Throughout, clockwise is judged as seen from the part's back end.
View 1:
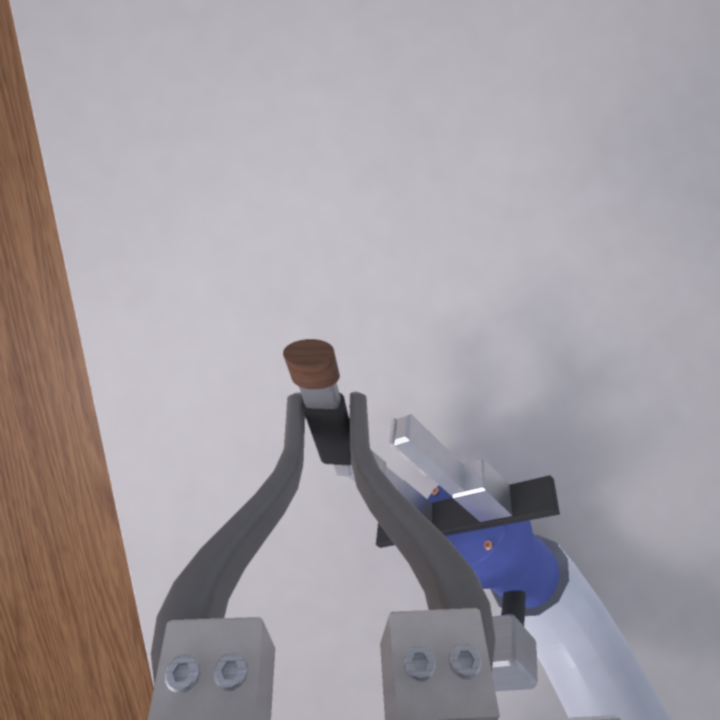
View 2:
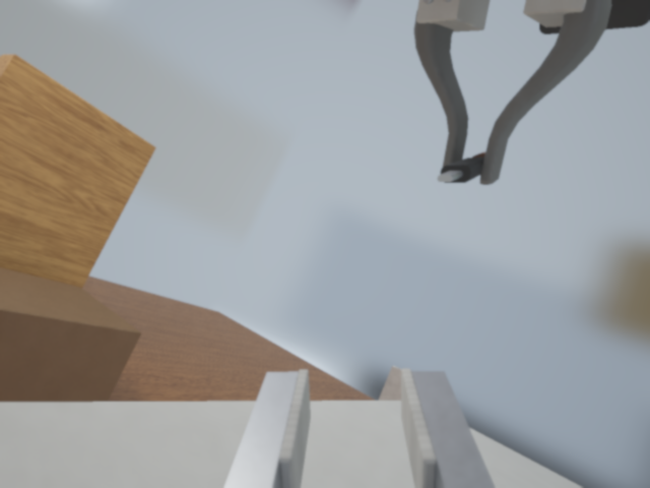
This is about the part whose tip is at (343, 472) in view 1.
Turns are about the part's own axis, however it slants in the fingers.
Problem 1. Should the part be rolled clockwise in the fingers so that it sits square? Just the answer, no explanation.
no

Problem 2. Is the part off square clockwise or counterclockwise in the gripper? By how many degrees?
clockwise, 9.8 degrees

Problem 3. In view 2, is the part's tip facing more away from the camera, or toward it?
toward
